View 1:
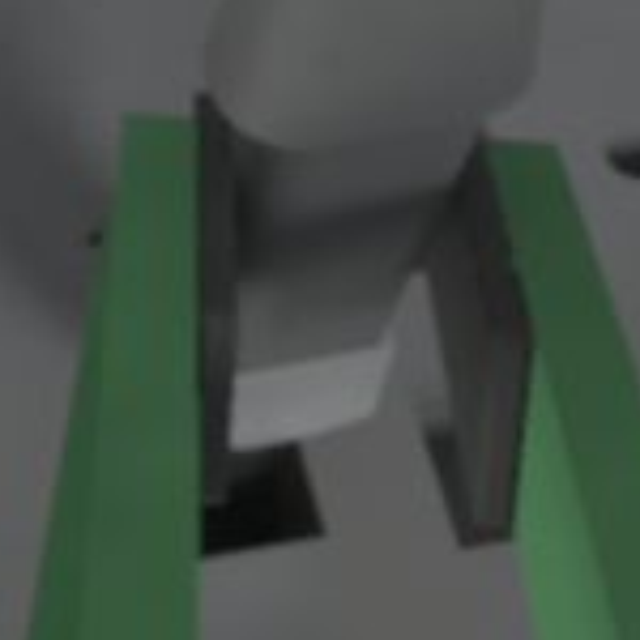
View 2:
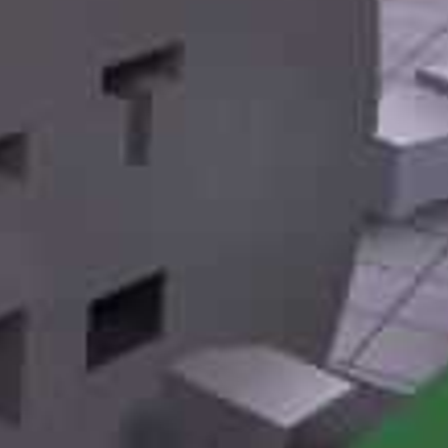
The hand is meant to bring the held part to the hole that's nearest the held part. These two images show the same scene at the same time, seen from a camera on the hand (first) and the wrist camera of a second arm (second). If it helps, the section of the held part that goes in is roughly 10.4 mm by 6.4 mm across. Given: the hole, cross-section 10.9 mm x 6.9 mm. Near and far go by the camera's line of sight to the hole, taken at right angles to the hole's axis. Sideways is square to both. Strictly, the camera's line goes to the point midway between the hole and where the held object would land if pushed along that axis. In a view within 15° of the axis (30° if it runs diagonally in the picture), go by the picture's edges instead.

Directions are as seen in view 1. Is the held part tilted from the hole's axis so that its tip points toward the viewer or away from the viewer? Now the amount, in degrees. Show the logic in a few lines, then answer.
If it were straight, the held part would be seen about 25° from end-on
It's seen about 27° from end-on
Its tail end leans 27 - 25 = 2° away from the viewer, so its tip points toward the viewer
Answer: Toward, 2°
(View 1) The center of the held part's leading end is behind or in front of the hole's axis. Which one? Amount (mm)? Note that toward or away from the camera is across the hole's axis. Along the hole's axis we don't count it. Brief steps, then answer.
View 1: tip at [271, 422], hole at [233, 498]
View 2: tip at [180, 372], hole at [126, 320]
Let g be the gap along the axis, d the offset away from view 1's camera, and s the offset to the right in view 1
s ≈ 0.8 mm
In view 1 it looks 5.5 mm out along the axis: 0.39 g + 0.92 d - 0.01 s = 5.5
In view 2 it looks 6.5 mm out along the axis: 0.83 g - 0.01 d - 0.55 s = 6.5
Solving: g = 8.4 mm, d = 2.4 mm
Answer: Behind, 2.4 mm
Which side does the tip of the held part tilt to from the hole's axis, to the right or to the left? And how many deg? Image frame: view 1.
Right, 2°
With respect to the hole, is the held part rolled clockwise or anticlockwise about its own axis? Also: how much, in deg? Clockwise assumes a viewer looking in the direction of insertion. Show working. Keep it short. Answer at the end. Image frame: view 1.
Across its tip, its midline runs from [237, 429] to [305, 415]
Matched to the hole, that would run from [237, 428] to [306, 415]
So it's rolled about 1° anticlockwise
Answer: Anticlockwise, 1°
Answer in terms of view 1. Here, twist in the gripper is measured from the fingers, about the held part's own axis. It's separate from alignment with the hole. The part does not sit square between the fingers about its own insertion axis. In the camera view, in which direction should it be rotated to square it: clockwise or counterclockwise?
Clockwise
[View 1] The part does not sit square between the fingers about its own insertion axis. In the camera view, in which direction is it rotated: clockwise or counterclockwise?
Counterclockwise
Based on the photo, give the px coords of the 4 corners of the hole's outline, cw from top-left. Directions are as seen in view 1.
[146, 464], [294, 437], [322, 533], [170, 562]
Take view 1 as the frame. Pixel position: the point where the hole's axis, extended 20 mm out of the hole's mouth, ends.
[274, 375]
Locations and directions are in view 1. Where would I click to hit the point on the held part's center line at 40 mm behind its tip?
[358, 96]
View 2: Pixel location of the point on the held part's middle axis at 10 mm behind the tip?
[268, 414]
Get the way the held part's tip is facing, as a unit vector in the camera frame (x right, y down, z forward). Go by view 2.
[-0.73, -0.34, 0.59]
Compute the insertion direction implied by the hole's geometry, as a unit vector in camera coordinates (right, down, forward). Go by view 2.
[-0.73, -0.30, 0.62]
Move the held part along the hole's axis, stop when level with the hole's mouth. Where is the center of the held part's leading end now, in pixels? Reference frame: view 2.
[111, 342]
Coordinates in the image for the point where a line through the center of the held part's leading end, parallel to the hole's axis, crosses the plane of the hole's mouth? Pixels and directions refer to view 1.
[255, 471]
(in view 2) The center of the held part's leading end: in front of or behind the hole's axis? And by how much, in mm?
In front, 0.8 mm
